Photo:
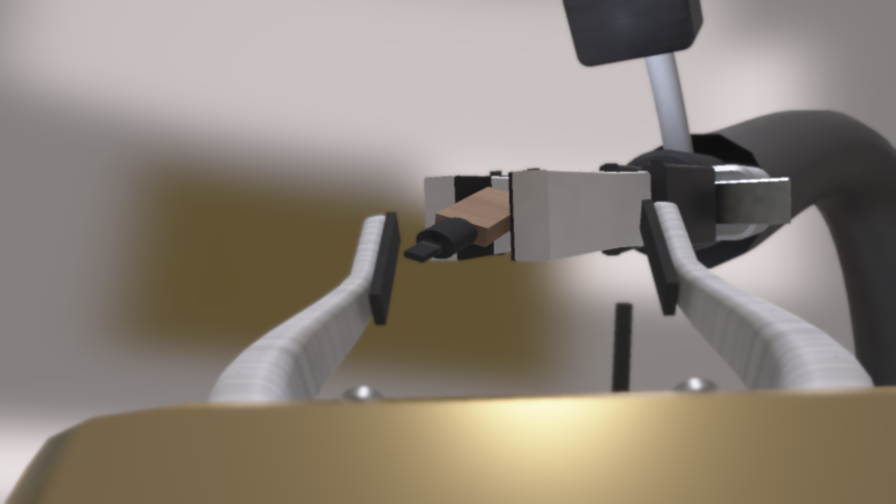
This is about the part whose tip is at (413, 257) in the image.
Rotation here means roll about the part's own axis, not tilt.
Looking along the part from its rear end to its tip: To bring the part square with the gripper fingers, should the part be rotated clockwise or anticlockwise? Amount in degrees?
17° clockwise

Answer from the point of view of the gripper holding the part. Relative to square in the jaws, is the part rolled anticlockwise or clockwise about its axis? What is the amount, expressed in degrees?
17° anticlockwise

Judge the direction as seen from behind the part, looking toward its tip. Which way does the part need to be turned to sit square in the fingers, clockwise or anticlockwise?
Clockwise
